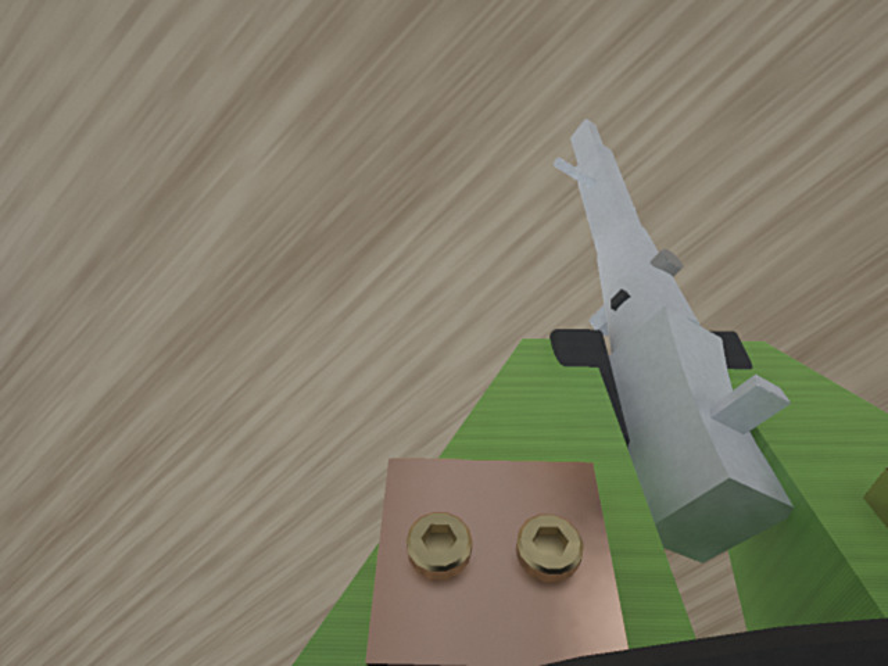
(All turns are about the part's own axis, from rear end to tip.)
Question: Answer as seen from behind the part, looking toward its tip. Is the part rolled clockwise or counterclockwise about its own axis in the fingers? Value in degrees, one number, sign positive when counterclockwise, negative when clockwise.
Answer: -32
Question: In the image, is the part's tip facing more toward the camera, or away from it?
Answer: Away
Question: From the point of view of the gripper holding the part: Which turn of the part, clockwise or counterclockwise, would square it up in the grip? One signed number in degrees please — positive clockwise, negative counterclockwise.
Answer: -32
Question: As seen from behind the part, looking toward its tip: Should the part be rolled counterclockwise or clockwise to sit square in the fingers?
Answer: Counterclockwise
